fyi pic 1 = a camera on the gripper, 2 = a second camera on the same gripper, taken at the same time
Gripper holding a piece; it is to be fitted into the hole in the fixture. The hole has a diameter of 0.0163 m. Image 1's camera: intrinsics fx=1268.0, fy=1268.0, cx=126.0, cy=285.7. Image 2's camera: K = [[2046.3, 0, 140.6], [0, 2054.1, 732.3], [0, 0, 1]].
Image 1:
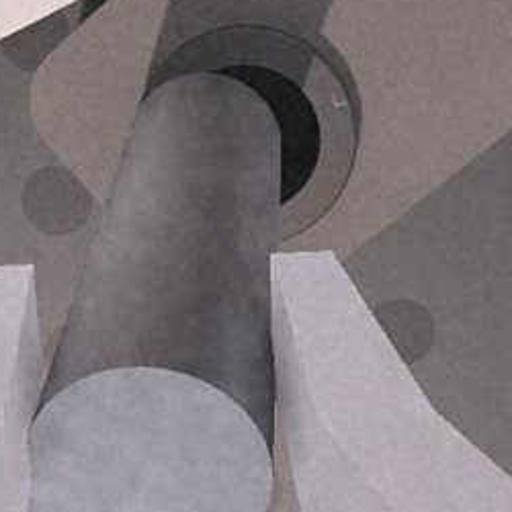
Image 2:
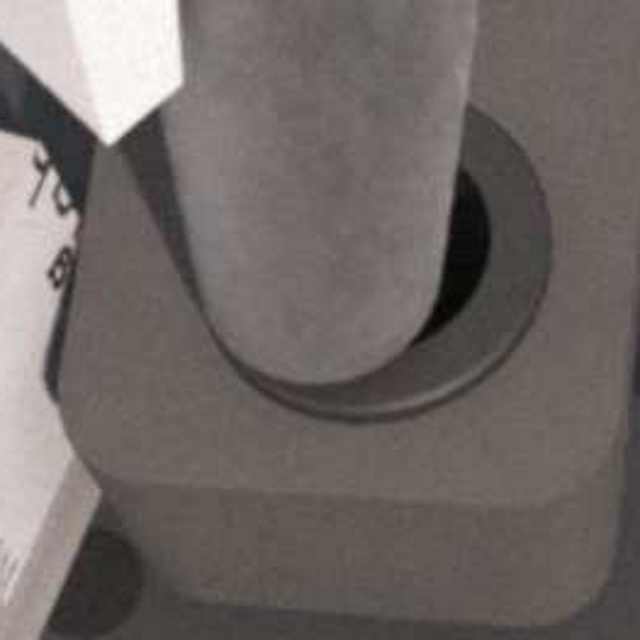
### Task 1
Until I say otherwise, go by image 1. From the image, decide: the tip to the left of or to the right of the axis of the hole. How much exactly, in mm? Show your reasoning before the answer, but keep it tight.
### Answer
Tip at (203, 146), hole at (244, 141)
Gap along the axis ≈ 3.1 mm
Pushed straight in, it lands at (205, 141)
Its miss has a component of 38.4 px left
Scale that way ≈ 9.36 px/mm
Offset = 38.4 / 9.36 = 4.1 mm
Final answer: Left, 4.1 mm

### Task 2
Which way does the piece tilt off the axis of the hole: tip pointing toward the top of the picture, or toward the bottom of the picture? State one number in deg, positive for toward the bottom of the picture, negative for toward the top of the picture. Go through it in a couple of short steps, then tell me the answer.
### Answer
Tip at (203, 146)
50 mm back along its center line: (159, 401)
If it were straight, that would be at (156, 291)
The difference has a component of 113.0 px toward the bottom of the picture
At about 13.63 px/mm, that's 113.0 / 13.63 = 8.3 mm
Its back end leans asin(8.3 / 50) = 10° that way, so its tip points toward the top of the picture
Final answer: -10
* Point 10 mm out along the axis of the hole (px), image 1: (240, 160)
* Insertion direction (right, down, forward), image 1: [0.12, -0.30, 0.95]
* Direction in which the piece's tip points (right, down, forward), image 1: [0.12, -0.45, 0.88]
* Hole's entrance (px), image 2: (368, 243)
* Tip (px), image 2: (317, 264)
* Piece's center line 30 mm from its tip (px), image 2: (310, 65)
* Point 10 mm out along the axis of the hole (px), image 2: (352, 169)
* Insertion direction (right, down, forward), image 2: [0.21, 0.23, 0.95]
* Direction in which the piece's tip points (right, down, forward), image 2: [0.10, 0.11, 0.99]
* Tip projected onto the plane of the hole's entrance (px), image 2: (323, 285)

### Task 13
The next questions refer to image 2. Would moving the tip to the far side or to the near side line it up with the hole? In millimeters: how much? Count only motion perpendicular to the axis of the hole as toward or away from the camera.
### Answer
Far side, 2.0 mm
